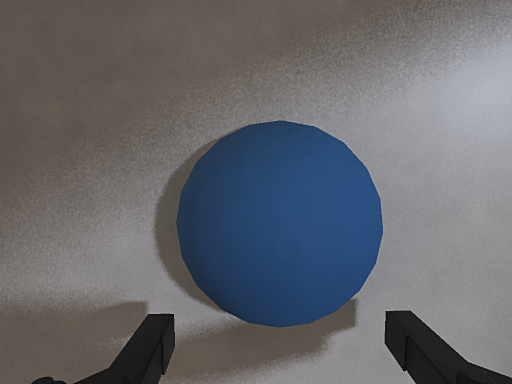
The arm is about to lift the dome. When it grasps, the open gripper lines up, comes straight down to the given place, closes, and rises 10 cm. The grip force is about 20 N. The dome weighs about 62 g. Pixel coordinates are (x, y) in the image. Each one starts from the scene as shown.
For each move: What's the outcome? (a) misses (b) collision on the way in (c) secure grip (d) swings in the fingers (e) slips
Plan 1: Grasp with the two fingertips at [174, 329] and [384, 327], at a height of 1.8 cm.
e
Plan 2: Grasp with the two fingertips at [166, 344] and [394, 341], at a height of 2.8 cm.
a
